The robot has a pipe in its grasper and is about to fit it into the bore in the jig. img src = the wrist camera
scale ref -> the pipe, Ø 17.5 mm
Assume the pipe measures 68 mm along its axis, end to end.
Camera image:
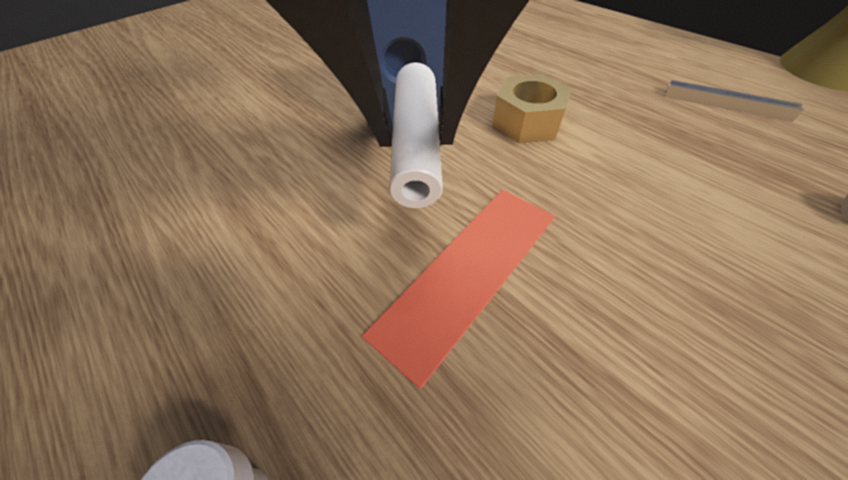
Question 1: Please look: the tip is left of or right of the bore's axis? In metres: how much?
right, 0.004 m

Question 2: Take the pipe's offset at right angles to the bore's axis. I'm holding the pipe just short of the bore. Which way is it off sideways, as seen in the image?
Right.

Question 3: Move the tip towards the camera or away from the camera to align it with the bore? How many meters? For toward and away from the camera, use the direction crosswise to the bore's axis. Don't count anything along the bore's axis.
away, 0.003 m

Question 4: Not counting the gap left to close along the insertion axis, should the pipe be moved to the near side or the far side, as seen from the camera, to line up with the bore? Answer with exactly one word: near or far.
far

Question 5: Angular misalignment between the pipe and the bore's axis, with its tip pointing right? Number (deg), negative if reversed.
+5.6

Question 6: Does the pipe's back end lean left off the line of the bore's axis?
yes
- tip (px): [415, 83]
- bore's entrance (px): [403, 62]
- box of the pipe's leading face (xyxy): [396, 63, 434, 101]
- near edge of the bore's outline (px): [399, 41]
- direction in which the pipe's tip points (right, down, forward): [-0.02, -0.80, 0.60]
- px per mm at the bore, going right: 2.0
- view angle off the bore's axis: 24.7°
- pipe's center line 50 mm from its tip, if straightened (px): [429, 153]
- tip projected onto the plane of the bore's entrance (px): [410, 54]
